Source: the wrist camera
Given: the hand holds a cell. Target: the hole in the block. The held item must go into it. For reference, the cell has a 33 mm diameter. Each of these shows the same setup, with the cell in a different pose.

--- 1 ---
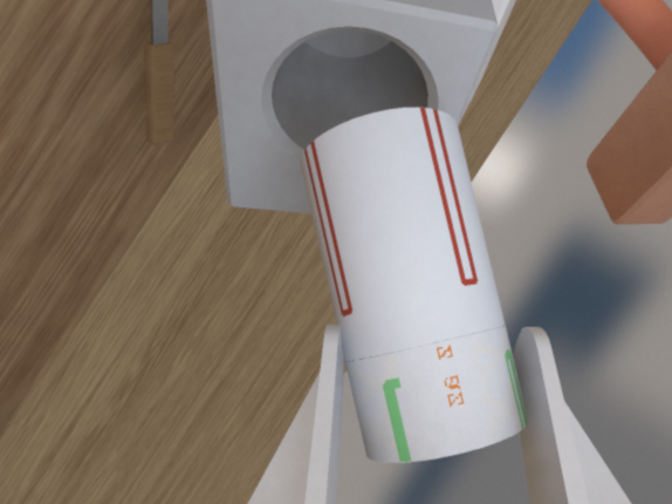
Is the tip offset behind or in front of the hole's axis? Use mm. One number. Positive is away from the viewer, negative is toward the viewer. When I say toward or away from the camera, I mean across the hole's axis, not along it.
-0.2

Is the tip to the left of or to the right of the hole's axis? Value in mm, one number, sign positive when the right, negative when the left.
5.4
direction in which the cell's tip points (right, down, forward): [-0.23, -0.97, 0.03]

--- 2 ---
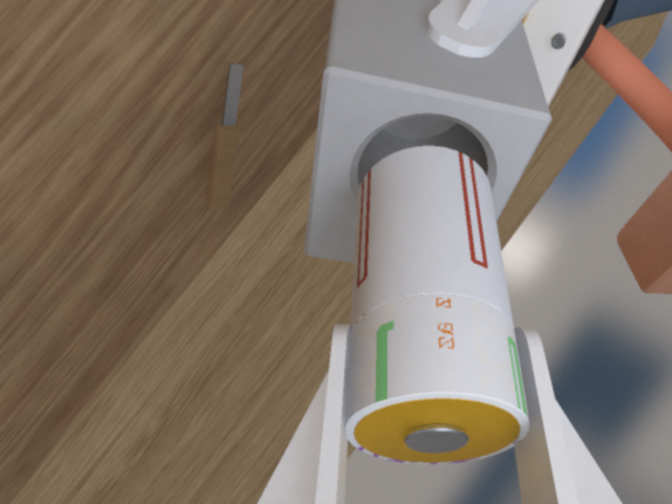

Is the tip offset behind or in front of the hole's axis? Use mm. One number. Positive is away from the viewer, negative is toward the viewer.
0.0

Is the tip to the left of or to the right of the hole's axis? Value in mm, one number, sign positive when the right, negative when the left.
0.0
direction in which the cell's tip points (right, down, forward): [0.00, -0.83, 0.56]

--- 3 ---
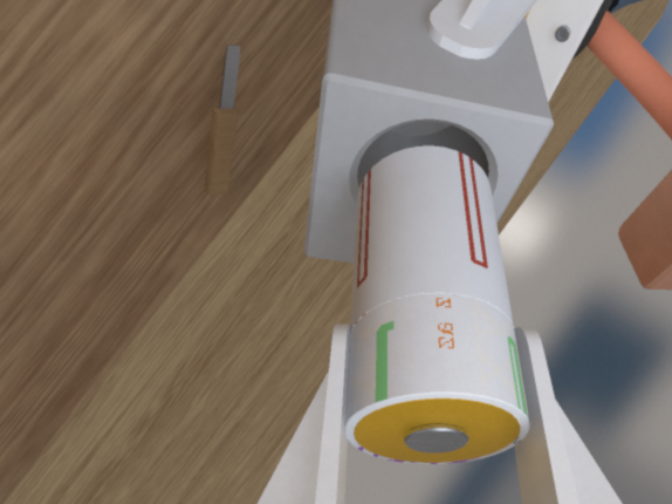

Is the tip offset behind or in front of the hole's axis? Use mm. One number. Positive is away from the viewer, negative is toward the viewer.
-0.1
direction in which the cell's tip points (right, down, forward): [0.00, -0.83, 0.56]

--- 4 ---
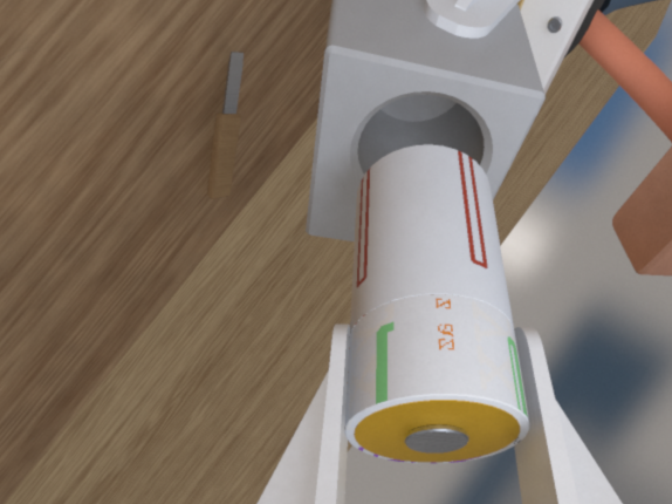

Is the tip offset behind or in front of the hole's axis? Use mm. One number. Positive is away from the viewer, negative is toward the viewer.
0.0

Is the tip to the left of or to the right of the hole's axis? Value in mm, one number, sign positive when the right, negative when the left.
0.1
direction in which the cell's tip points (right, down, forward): [0.00, -0.84, 0.55]

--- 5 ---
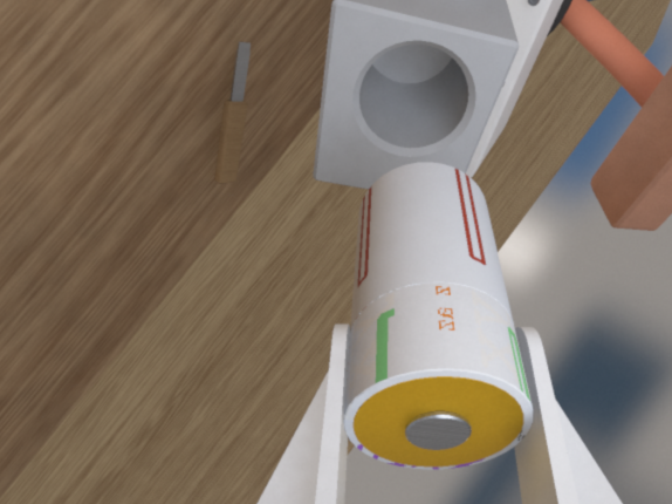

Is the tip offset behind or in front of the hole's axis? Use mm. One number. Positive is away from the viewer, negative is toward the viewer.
2.5

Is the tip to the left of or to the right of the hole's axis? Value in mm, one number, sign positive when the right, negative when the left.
0.9
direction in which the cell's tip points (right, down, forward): [0.00, -0.74, 0.67]

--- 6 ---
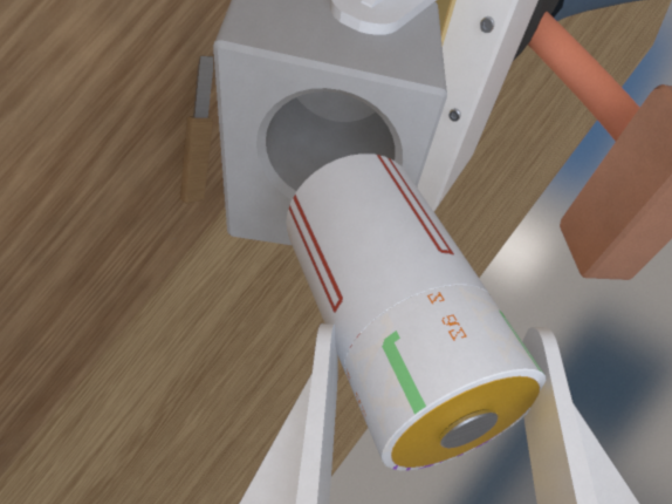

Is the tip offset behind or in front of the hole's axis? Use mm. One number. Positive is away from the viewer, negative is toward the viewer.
2.2

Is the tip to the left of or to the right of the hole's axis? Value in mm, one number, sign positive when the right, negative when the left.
6.5
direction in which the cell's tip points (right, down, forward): [-0.38, -0.76, 0.53]

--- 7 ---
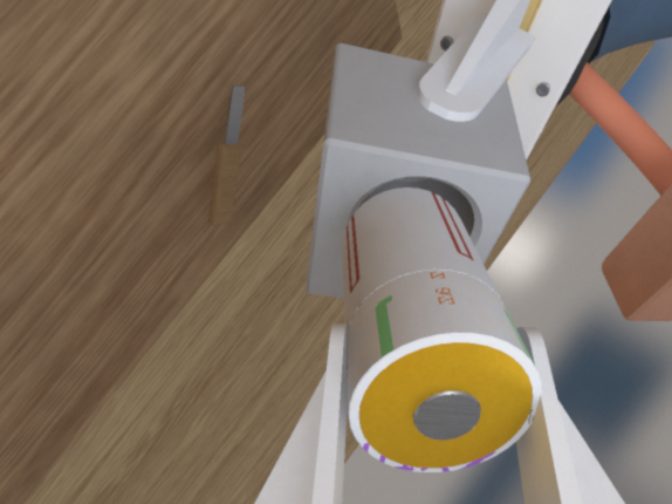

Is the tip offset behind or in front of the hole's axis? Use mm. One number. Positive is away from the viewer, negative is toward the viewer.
-2.4

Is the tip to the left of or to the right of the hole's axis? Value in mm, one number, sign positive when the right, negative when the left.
-3.1
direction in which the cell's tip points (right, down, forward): [-0.09, -0.59, 0.80]

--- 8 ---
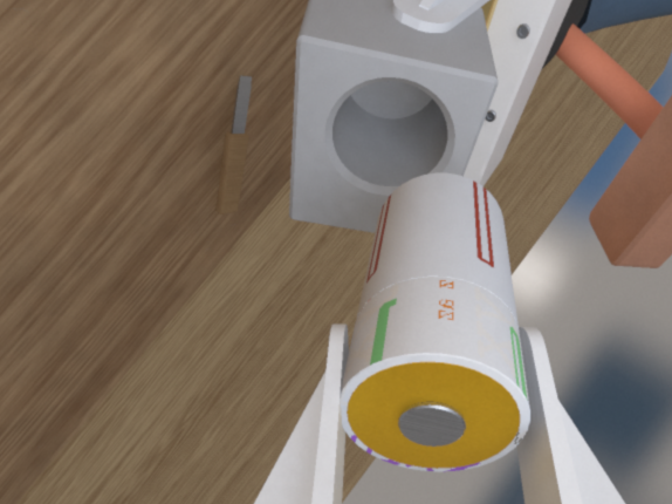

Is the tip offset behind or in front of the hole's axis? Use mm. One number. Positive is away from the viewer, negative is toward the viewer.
6.6

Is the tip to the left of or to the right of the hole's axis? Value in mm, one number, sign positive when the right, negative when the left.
13.5
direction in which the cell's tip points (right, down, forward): [0.10, -0.68, 0.73]
